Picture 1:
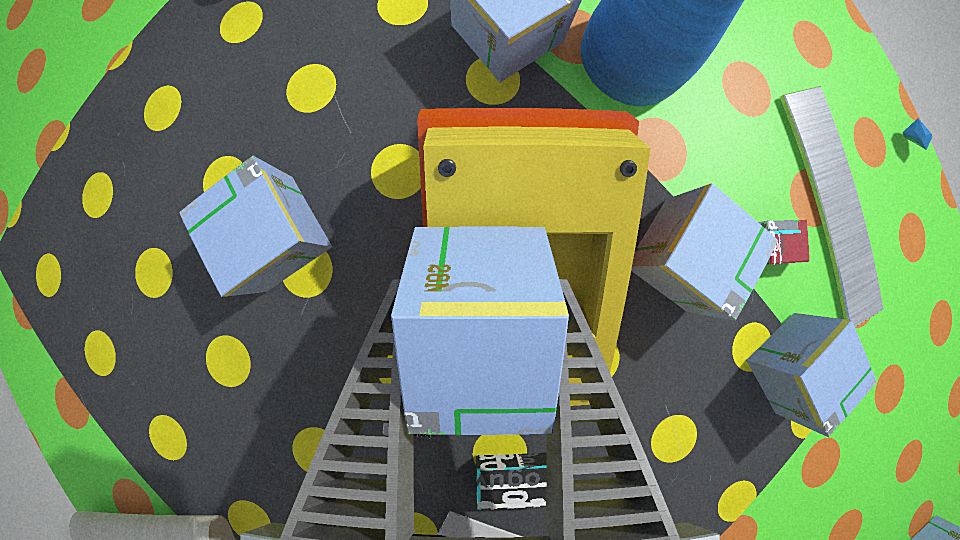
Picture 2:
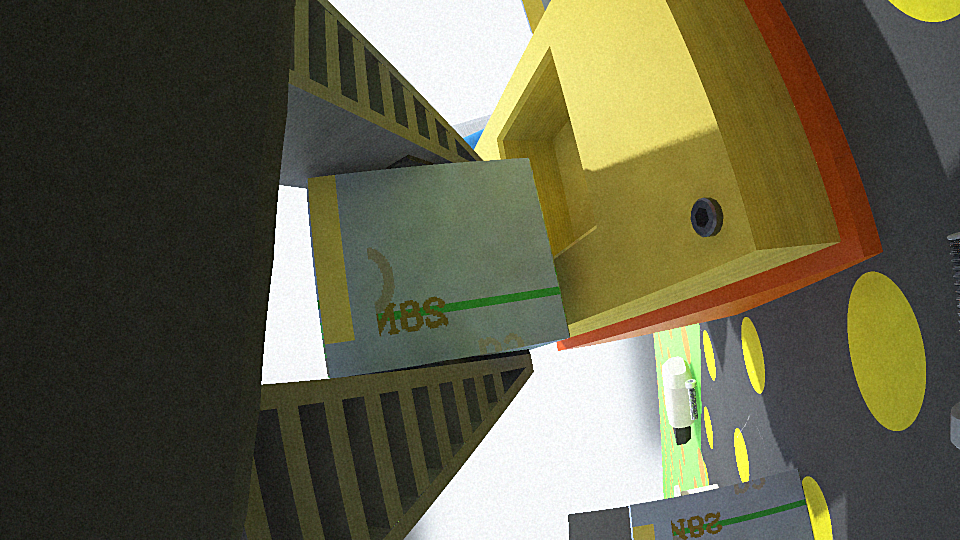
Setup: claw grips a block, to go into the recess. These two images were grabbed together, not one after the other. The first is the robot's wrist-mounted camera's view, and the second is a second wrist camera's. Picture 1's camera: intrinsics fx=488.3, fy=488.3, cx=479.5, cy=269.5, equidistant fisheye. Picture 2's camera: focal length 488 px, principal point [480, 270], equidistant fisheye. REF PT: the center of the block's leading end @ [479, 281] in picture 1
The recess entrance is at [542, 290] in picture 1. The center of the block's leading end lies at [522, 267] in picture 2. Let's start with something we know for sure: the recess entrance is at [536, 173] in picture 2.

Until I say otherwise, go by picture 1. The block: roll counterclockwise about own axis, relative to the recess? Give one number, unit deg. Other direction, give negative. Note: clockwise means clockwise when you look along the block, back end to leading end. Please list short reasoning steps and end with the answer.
Across its leading end, its midline runs from [419, 281] to [540, 281]
Matched to the recess, that would run from [419, 281] to [540, 281]
So it's rolled about 0°
=> 0
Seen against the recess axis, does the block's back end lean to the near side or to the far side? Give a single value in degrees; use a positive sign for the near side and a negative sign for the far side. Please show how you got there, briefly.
If it were straight, the block would be seen about 33° from end-on
It's seen about 31° from end-on
Its back end leans 33 - 31 = 2° to the near side, so its leading end points to the far side
=> 2
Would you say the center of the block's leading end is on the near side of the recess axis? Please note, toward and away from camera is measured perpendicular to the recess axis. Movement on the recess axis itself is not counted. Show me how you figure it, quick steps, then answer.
Picture 1: leading end at [479, 281], recess at [542, 290]
Picture 2: leading end at [522, 267], recess at [536, 173]
Let g be the gap along the axis, d the offset away from picture 1's camera, and s the offset to the right in picture 1
s ≈ -16.4 mm
In picture 1 it looks -6.3 mm out along the axis: 0.58 g + 0.81 d + 0.08 s = -6.3
In picture 2 it looks 3.1 mm out along the axis: 0.92 g - 0.32 d + 0.23 s = 3.1
Solving: g = 4.3 mm, d = -9.2 mm
=> yes
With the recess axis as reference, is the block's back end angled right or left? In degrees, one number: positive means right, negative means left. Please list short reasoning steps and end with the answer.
Leading end at [479, 281]
30 mm back along its center line: [480, 354]
If it were straight, that would be at [485, 357]
The difference has a component of 4.5 px left
At about 4.67 px/mm, that's 4.5 / 4.67 = 1.0 mm
Its back end leans asin(1.0 / 30) = 2° that way, so its leading end points right
=> -2
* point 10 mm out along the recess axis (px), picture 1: [548, 311]
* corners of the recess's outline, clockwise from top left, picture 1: [481, 237], [608, 235], [593, 334], [481, 338]
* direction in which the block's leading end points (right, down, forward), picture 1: [0.00, -0.50, 0.87]
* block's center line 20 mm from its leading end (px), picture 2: [423, 281]
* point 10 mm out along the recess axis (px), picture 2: [488, 174]
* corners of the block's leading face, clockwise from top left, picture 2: [529, 157], [571, 337], [515, 354], [488, 219]
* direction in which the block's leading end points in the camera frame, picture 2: [0.96, -0.13, 0.25]
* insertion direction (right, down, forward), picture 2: [0.96, -0.09, 0.27]
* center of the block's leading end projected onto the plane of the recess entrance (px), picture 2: [541, 265]
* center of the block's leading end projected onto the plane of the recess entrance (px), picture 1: [479, 273]
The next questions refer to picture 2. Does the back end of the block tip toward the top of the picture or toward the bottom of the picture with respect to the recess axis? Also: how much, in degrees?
3° down
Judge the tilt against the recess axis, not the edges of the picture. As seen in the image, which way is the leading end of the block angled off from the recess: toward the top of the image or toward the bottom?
top
